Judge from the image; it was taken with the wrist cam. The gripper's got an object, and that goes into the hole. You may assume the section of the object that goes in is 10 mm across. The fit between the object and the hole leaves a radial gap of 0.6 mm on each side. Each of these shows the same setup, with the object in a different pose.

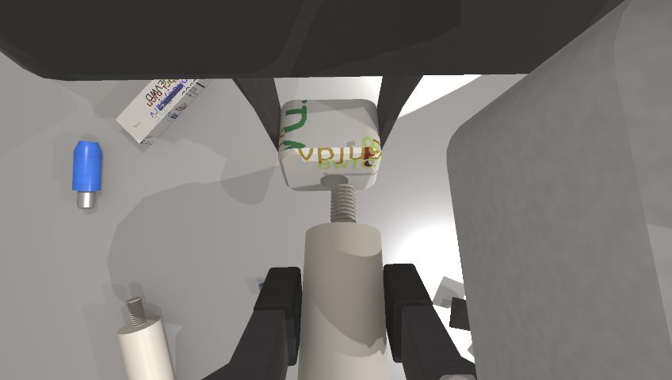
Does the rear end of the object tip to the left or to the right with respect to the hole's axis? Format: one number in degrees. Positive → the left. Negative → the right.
2
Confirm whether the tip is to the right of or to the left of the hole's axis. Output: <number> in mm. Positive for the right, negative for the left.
3.5
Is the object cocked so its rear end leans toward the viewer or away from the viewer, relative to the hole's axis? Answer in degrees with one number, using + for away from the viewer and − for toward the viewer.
0

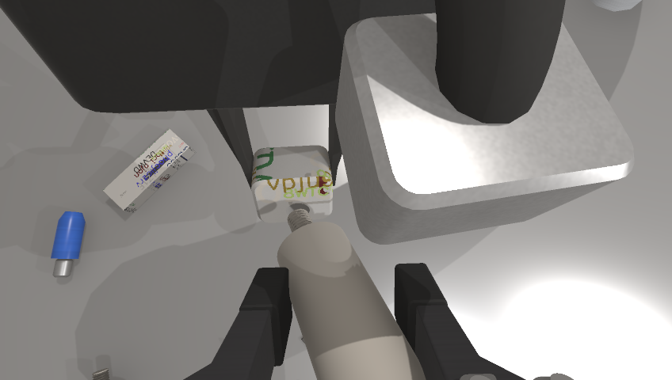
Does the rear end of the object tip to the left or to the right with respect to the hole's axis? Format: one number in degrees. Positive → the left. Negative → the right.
-15
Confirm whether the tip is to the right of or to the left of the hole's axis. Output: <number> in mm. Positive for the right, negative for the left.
-0.1
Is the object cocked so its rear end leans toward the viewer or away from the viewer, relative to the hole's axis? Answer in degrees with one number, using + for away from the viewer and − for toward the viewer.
-10

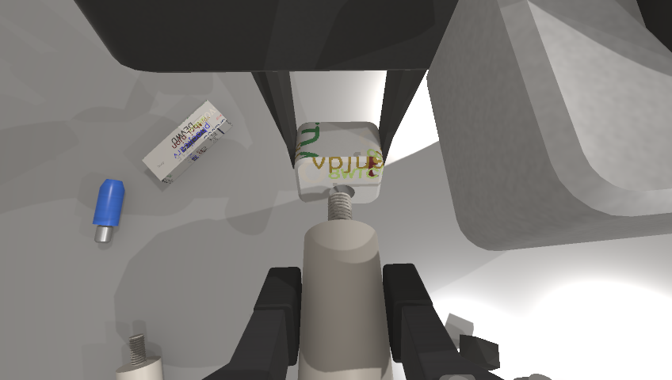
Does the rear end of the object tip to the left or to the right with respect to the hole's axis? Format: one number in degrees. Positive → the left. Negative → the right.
0
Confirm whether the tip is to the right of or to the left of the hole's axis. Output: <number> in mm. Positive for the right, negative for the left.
-1.2
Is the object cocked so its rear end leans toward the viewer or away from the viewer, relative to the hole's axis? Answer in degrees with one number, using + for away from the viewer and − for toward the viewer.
0

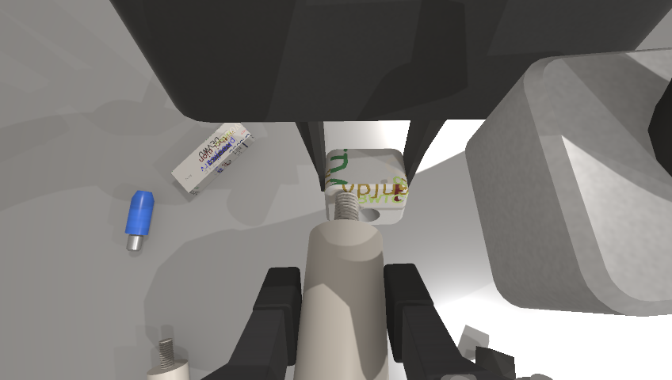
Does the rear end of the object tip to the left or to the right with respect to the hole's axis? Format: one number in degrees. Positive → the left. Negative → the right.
2
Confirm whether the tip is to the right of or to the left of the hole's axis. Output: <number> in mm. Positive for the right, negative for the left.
-8.9
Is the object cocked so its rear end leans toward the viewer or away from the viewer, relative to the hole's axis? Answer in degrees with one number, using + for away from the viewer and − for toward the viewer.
0

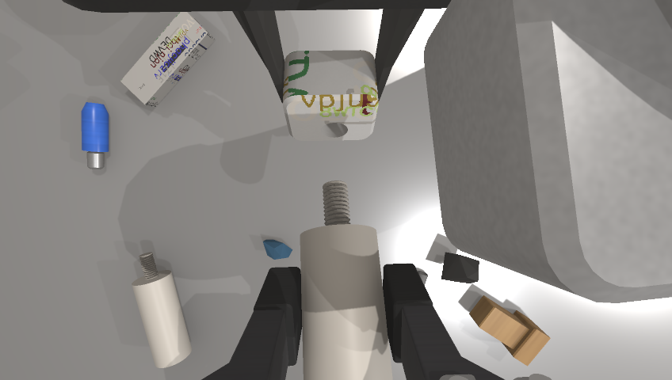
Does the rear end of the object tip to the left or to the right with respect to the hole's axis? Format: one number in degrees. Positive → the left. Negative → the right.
-2
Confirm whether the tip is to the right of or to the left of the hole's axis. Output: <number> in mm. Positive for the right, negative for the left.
-0.4
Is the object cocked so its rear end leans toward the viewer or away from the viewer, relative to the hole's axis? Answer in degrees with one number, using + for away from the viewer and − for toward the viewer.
1

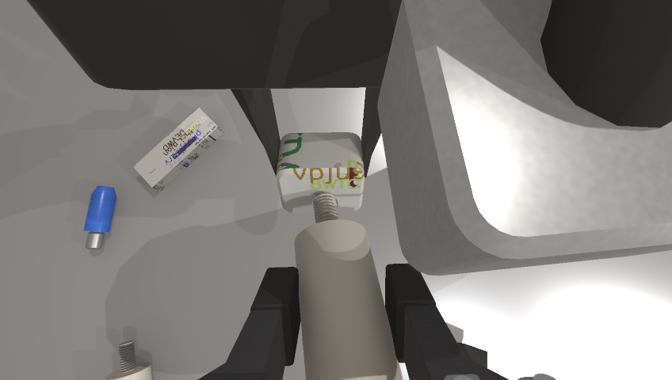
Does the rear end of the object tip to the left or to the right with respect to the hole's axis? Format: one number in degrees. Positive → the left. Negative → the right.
-8
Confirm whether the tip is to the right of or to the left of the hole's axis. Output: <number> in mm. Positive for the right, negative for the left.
-0.2
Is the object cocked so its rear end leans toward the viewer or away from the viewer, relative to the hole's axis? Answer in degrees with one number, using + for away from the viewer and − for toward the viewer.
0

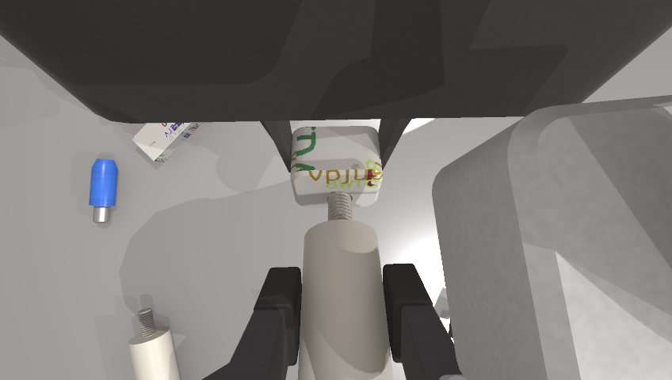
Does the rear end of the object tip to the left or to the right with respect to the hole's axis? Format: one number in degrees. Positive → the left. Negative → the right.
0
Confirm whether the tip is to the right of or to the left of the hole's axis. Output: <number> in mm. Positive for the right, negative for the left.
-0.1
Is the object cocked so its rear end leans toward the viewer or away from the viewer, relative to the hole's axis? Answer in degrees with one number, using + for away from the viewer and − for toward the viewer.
-10
